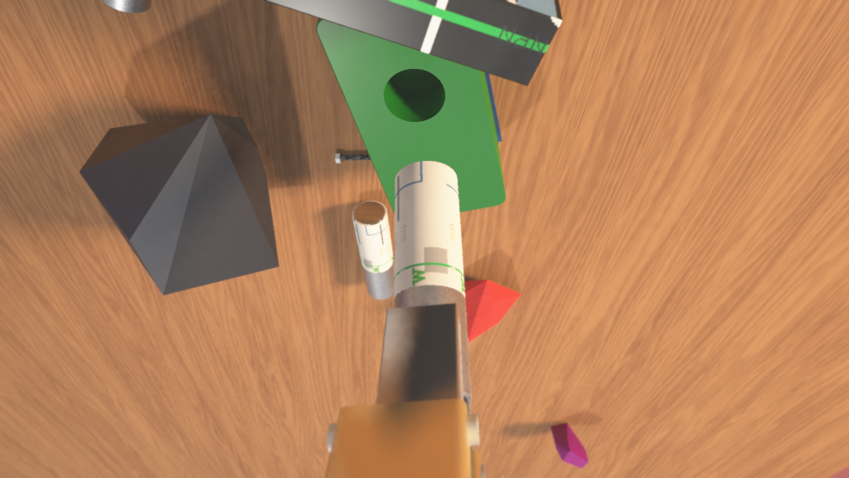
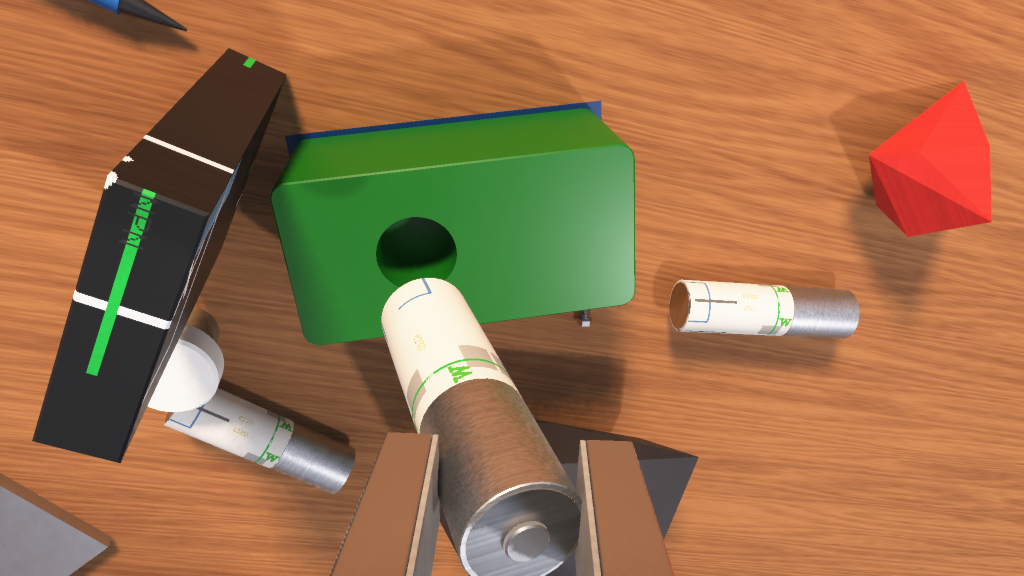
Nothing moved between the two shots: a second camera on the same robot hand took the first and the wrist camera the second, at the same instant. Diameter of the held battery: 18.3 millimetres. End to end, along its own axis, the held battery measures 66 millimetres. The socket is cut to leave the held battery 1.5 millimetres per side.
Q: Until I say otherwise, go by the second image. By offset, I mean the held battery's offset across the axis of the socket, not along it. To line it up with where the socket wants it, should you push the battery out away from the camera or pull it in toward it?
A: Push out
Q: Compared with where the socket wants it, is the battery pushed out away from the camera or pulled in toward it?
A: Pulled in
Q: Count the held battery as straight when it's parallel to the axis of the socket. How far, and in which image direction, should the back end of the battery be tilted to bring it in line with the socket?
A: 11° to the left
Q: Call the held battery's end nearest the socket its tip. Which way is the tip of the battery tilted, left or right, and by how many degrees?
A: Left, 11 degrees
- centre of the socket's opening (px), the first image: [414, 96]
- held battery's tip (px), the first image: [426, 179]
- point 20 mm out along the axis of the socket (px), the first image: [413, 131]
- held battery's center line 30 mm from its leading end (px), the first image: [428, 269]
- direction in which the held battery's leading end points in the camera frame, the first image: [-0.02, -0.85, 0.52]
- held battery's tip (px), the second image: [424, 316]
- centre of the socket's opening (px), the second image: [416, 254]
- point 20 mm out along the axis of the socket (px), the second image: [417, 287]
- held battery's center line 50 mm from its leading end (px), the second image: [493, 467]
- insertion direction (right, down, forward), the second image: [-0.13, -0.44, 0.89]
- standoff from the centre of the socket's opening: 42.2 mm
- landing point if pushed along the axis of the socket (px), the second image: [421, 241]
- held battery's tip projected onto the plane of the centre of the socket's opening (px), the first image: [426, 98]
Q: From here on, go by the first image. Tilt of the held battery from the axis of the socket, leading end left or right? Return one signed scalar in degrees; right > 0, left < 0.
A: -1
